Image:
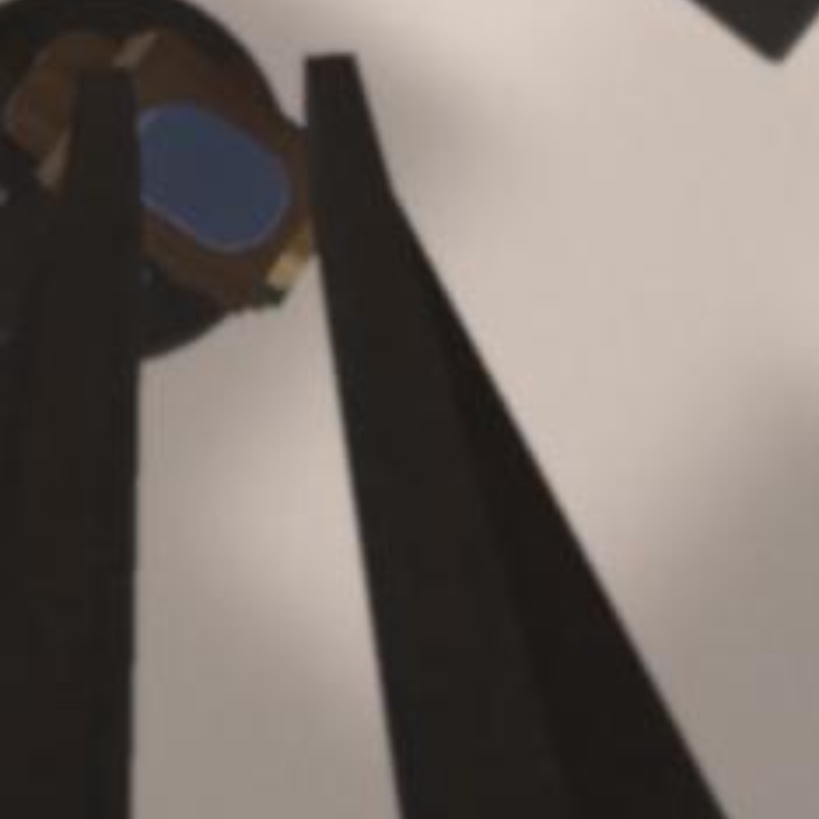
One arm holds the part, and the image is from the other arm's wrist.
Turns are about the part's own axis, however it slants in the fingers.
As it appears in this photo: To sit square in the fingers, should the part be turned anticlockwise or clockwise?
Anticlockwise
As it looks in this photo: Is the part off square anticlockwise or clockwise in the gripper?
Clockwise
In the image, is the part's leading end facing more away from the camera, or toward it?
Toward
